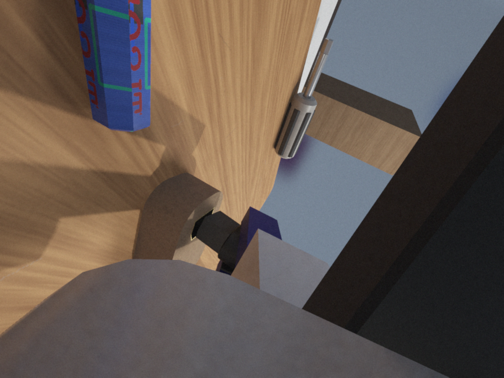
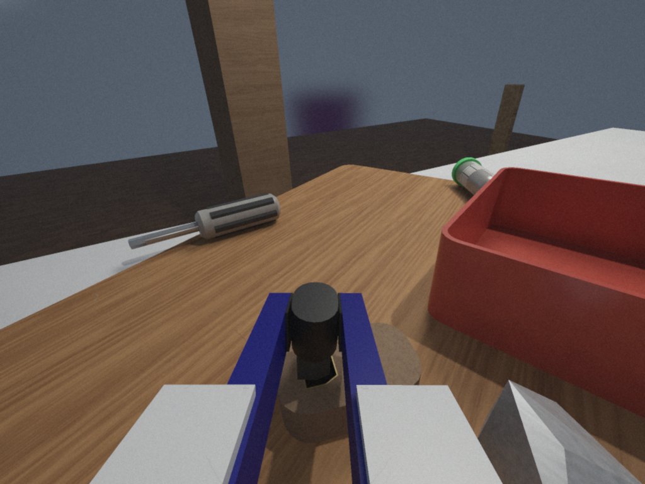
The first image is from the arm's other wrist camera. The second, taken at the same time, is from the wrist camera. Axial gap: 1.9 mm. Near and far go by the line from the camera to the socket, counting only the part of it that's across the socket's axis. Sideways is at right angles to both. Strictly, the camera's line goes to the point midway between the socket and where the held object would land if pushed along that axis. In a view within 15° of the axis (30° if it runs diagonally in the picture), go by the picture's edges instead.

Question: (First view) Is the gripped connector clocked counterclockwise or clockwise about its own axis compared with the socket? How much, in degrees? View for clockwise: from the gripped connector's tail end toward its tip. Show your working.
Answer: Across its tip, its midline runs from (201, 233) to (212, 213)
Matched to the socket, that would run from (203, 232) to (211, 214)
So it's rolled about 14° clockwise
Answer: Clockwise, 14°
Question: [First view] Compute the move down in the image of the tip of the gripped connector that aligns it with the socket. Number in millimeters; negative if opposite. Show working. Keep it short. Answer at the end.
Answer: Tip at (207, 223), socket at (201, 224)
Gap along the axis ≈ 1.9 mm
Pushed straight in, it lands at (203, 221)
Its miss has a component of 3.5 px up in the image
Scale that way ≈ 2.29 px/mm
Offset = 3.5 / 2.29 = 1.5 mm
Answer: +1.5
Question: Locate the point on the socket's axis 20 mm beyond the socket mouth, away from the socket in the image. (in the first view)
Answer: (239, 247)
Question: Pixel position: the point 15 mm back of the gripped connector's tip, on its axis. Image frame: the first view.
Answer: (233, 242)
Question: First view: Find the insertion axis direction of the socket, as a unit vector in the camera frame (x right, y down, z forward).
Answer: [-0.86, -0.47, 0.19]
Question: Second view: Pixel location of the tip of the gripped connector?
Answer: (314, 362)
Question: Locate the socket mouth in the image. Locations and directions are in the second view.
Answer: (318, 366)
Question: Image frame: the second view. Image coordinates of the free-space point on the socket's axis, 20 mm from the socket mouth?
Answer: (315, 329)
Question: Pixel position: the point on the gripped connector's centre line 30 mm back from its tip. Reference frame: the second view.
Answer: (315, 303)
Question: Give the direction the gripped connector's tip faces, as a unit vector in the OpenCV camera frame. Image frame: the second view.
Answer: [-0.03, 0.85, 0.52]
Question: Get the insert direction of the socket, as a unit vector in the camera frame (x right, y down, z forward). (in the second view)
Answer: [0.04, 0.86, 0.51]
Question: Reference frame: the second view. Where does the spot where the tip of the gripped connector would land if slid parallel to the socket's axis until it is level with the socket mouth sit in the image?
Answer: (314, 365)
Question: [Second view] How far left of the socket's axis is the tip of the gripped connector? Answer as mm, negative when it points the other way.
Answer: +1.3
